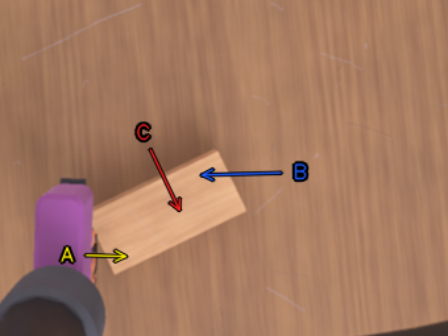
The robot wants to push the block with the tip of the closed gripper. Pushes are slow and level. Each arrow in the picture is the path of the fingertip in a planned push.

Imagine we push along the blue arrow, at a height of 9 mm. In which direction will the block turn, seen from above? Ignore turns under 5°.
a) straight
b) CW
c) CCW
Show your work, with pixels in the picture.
The push goes from (281, 172) to (202, 175).
In the picture, it goes mostly left.
The center of mass is at (166, 209).
The push's line passes above the center of mass.
Pushing left, above the center of mass, turns it counterclockwise.
Answer: c
